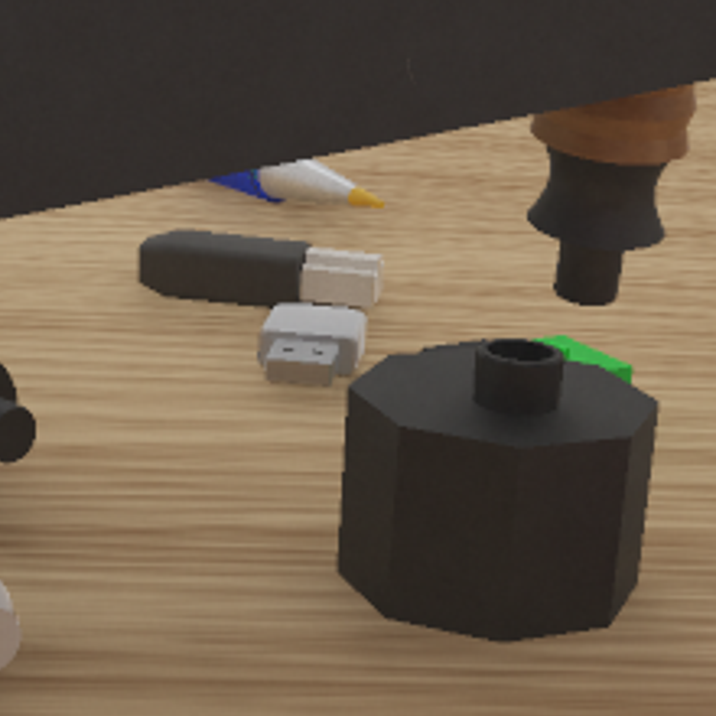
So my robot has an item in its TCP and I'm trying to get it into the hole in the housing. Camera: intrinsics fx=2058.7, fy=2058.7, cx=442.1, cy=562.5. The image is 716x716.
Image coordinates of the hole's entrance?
x=520, y=350

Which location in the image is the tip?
x=584, y=294

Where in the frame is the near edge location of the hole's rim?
x=519, y=360

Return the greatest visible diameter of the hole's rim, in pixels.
69 px

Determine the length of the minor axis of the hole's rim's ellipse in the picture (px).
20 px

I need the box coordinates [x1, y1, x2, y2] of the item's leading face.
[554, 282, 615, 306]

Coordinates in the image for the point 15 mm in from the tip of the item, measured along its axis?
x=601, y=189

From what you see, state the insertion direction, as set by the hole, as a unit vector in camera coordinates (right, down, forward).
[-0.07, 0.92, 0.39]

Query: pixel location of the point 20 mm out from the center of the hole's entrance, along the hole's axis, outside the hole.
x=534, y=206

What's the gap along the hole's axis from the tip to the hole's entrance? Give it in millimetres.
8.1 mm

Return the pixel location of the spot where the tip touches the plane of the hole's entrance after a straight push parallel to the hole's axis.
x=578, y=351

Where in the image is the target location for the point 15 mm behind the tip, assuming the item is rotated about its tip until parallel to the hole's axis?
x=596, y=185

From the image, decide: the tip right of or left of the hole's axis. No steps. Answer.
right

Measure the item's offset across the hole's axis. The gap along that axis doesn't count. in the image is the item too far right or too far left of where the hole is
too far right

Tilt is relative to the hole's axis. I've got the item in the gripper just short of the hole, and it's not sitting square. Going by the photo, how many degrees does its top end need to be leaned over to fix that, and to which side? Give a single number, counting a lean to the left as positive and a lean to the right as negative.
3°

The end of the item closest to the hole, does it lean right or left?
It leans left.

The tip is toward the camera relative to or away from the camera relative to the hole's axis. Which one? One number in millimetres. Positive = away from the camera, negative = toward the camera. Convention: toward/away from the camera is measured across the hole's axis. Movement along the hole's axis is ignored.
+2.3

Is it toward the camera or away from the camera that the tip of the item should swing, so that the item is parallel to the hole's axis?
toward
